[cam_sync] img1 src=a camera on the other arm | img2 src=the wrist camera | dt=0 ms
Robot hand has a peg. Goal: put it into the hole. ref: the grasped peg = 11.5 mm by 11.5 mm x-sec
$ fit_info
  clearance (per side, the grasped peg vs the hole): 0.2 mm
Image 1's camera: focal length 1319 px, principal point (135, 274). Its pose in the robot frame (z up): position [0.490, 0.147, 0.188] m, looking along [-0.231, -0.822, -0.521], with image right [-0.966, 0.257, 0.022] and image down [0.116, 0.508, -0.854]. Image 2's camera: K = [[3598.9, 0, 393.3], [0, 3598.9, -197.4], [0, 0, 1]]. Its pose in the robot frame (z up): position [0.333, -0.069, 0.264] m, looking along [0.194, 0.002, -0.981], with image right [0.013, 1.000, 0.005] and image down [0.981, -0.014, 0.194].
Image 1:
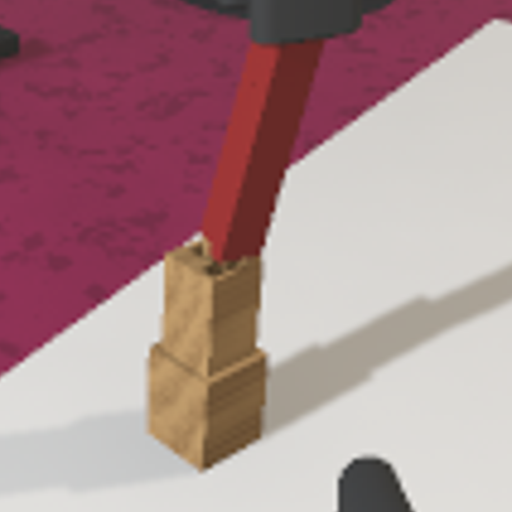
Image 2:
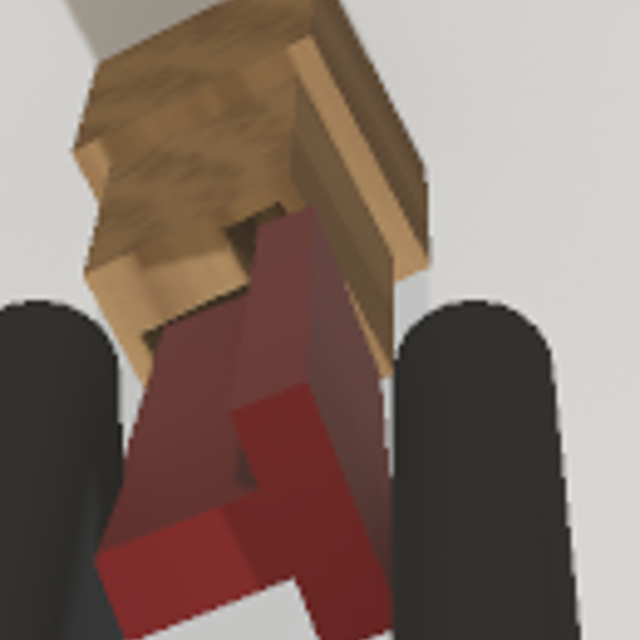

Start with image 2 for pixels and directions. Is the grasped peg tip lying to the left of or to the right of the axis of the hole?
Right
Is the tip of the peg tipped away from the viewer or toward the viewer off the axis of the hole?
Away
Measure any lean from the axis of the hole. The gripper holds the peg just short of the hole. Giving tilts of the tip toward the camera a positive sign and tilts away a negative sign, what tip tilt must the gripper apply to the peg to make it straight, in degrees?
+11.1°
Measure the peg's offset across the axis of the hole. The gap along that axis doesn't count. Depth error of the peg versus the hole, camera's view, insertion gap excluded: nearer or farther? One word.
nearer
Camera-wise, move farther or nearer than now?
Farther
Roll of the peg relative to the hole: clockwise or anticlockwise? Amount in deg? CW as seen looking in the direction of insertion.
5.4 degrees clockwise
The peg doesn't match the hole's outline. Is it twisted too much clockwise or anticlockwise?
clockwise
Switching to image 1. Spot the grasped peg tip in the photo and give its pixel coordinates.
(223, 245)
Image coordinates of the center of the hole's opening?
(214, 256)
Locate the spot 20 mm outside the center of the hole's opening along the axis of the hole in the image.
(219, 171)
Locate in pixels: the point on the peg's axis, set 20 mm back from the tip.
(247, 159)
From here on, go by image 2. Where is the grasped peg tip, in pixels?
(262, 324)
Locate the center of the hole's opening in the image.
(238, 325)
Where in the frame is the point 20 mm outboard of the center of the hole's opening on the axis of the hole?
(226, 441)
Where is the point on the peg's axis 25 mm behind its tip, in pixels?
(253, 390)
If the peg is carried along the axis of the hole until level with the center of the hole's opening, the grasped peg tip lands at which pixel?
(263, 306)
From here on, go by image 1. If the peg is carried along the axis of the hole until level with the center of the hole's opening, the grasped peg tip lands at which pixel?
(222, 259)
